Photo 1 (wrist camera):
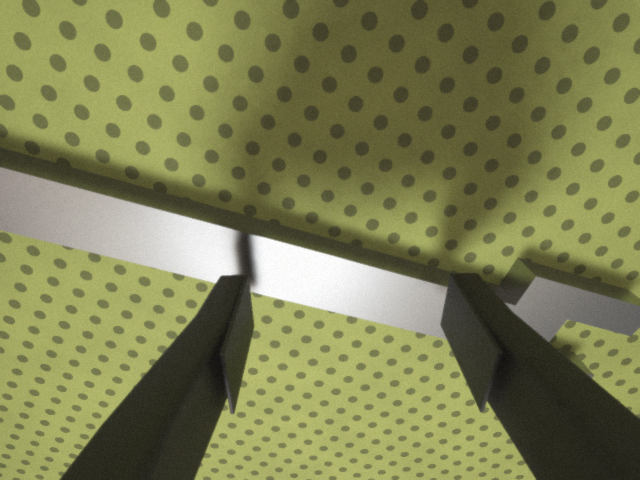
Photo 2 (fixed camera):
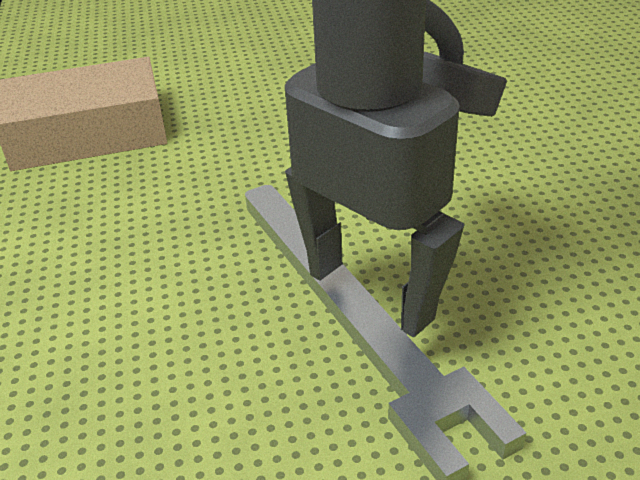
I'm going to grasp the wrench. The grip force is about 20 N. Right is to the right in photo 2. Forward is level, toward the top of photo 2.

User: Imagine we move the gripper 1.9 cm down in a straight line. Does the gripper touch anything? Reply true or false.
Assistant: true
